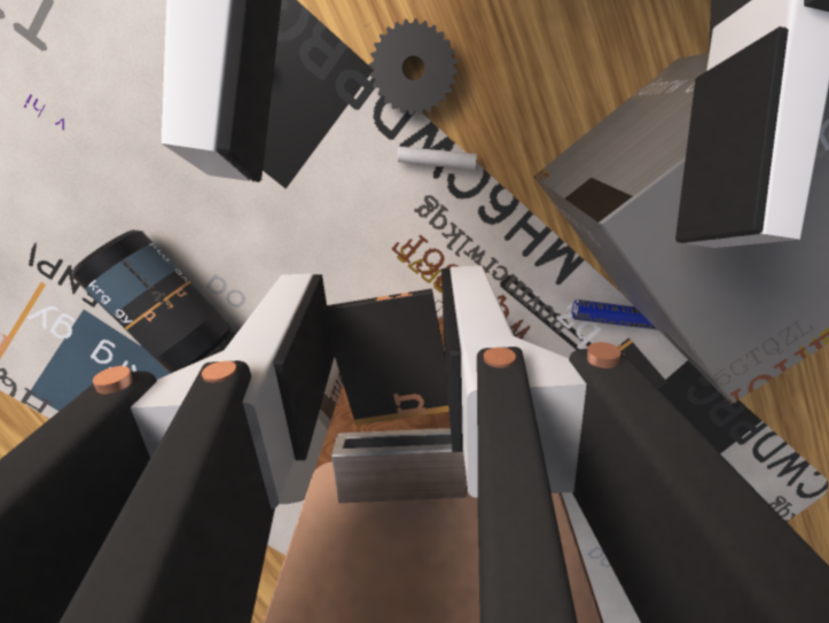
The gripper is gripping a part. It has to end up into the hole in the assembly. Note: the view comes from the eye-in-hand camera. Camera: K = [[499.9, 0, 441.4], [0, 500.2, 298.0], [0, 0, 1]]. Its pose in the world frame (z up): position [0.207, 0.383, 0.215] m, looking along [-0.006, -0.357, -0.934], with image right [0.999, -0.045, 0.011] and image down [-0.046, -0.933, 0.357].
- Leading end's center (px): (405, 415)
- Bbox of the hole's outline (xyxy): [343, 433, 453, 448]
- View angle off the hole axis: 54°
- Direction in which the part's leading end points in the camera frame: [0.16, 0.88, 0.45]
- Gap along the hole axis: 4.0 mm
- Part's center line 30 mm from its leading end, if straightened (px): (395, 299)
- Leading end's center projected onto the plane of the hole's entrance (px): (406, 429)
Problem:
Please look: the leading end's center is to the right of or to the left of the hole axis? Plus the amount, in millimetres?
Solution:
Right, 2.0 mm
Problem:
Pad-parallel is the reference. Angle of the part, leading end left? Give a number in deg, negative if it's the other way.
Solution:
-7
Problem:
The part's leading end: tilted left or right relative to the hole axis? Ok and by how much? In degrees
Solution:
Right, 7°
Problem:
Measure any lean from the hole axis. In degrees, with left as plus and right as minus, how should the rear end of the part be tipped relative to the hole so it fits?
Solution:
-7°
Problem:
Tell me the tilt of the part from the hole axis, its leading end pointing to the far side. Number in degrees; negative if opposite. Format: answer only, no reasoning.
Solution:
5
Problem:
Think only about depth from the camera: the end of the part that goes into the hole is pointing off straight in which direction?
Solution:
Away from the camera
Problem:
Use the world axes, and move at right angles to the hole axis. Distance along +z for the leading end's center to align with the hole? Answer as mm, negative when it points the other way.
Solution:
4.2
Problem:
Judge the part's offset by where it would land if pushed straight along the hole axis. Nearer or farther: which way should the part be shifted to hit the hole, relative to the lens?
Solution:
Nearer
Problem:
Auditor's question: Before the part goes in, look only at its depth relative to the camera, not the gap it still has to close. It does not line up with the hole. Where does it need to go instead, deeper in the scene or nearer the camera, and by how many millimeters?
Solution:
Nearer the camera, 4.0 mm
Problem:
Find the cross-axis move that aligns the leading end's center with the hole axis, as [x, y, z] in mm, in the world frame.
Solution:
[-1.5, 0.0, 4.2]
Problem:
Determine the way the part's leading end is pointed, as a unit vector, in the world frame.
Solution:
[0.11, -0.99, -0.10]
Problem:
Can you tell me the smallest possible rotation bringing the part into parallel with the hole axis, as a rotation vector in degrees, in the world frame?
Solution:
[-6, 0, -7]
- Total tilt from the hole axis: 9°
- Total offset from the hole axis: 4.4 mm
